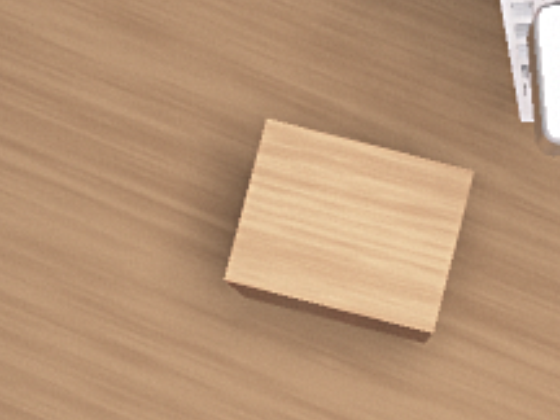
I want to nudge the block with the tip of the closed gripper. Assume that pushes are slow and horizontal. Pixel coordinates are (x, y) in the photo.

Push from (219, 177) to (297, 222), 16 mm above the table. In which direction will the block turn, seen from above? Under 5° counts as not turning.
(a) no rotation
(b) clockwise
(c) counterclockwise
a
